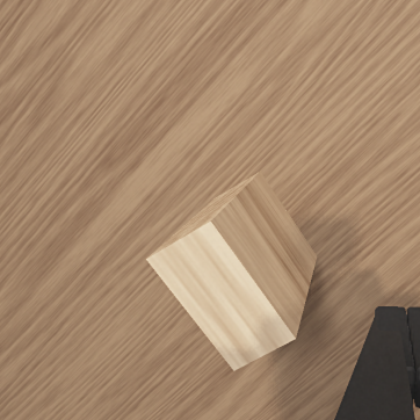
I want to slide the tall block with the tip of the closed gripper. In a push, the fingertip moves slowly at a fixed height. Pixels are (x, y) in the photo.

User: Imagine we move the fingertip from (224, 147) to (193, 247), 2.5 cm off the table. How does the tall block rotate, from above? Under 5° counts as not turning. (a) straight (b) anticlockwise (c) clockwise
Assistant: b
